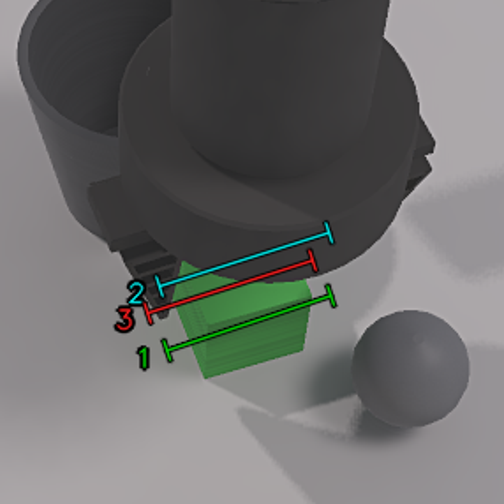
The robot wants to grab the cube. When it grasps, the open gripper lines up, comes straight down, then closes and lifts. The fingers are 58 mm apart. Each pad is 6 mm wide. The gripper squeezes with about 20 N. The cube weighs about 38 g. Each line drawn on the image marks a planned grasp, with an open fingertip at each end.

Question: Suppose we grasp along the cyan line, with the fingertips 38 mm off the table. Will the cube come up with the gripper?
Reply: No
